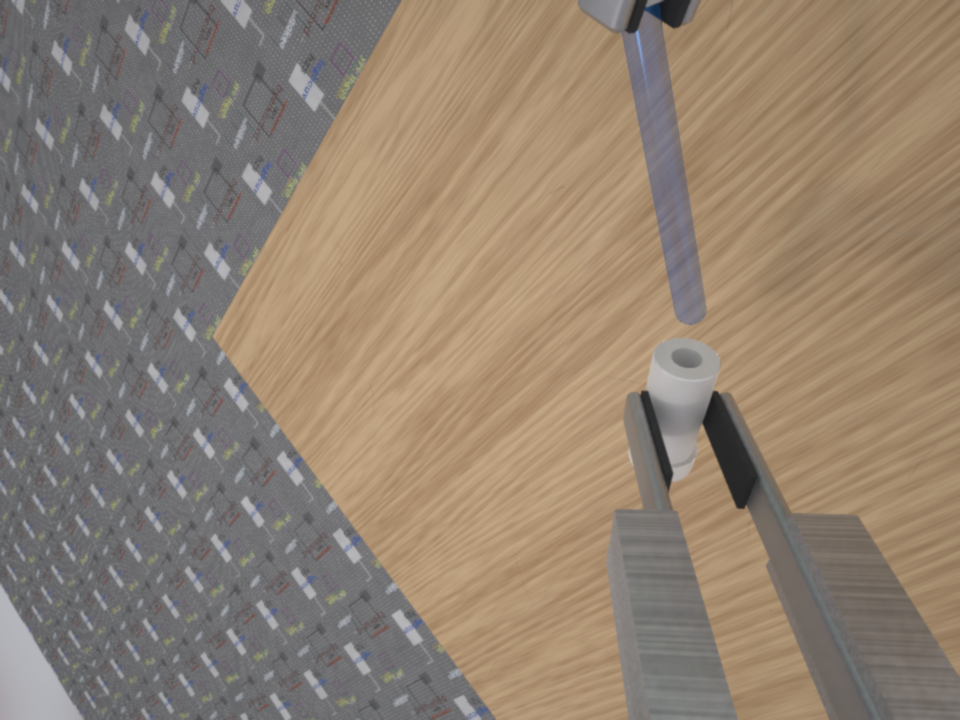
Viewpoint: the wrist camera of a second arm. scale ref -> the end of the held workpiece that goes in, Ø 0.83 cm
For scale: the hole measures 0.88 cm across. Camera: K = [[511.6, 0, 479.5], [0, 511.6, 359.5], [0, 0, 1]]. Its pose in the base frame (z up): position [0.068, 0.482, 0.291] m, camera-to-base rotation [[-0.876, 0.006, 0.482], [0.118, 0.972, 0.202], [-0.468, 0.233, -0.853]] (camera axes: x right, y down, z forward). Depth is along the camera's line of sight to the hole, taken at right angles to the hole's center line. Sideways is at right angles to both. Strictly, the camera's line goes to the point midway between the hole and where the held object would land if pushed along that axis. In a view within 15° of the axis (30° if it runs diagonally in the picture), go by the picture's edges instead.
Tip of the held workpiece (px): (692, 322)
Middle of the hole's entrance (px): (686, 357)
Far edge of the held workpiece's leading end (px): (693, 319)
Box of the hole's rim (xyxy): [671, 348, 702, 368]
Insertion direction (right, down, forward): [0.08, 0.73, 0.68]
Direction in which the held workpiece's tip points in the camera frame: [0.34, 0.83, 0.45]
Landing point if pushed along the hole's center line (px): (684, 354)
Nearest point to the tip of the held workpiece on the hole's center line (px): (695, 326)
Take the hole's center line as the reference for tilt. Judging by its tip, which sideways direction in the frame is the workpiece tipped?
Right
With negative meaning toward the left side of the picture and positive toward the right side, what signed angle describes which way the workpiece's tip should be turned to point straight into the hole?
-20°
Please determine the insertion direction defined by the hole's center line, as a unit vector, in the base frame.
[0.27, 0.86, -0.44]
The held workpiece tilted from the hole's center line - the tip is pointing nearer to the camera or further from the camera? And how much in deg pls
6 deg nearer
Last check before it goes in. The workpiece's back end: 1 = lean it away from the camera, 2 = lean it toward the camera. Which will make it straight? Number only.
2
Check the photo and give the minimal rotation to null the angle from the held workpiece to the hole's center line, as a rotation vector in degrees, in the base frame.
[-7, -7, -18]
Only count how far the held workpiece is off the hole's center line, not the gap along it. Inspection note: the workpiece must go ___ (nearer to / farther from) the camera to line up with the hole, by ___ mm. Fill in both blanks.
Nearer to, 1.3 mm
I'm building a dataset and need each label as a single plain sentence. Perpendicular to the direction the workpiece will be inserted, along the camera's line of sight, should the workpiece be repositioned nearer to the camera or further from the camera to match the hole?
It should be repositioned nearer to the camera.
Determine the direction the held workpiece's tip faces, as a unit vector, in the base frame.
[-0.07, 0.94, -0.35]
